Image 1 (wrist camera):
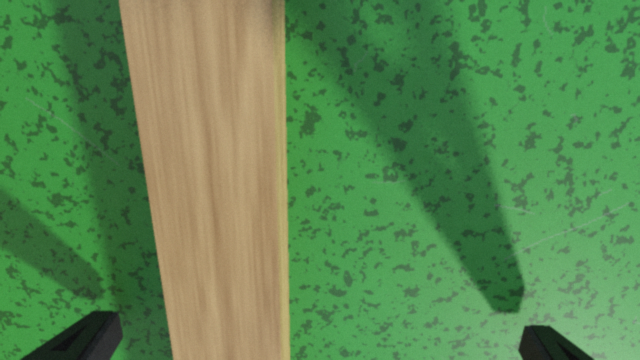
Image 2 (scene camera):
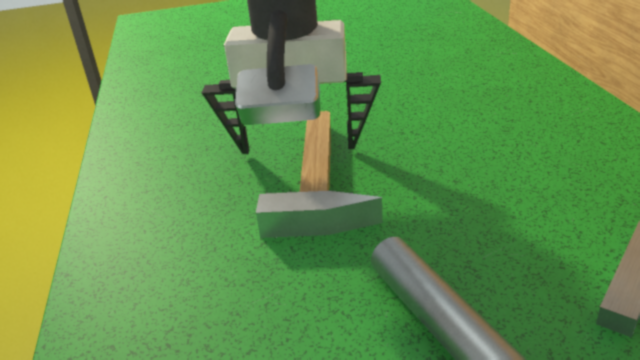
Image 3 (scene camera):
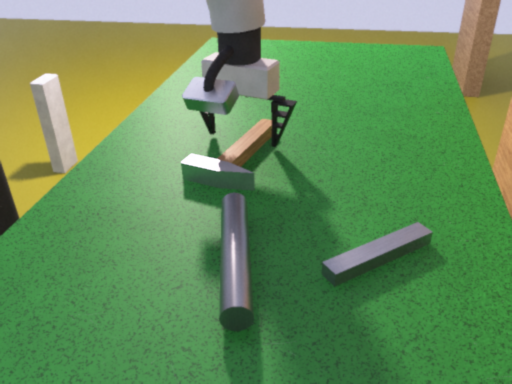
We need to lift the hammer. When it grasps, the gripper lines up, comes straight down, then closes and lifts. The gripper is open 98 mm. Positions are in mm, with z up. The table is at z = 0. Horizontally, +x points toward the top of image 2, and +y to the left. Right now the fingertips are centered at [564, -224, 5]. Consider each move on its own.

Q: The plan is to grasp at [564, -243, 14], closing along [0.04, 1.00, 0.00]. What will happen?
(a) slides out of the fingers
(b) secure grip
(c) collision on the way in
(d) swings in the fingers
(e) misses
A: d

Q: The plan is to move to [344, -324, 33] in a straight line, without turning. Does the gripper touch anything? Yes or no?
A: Yes
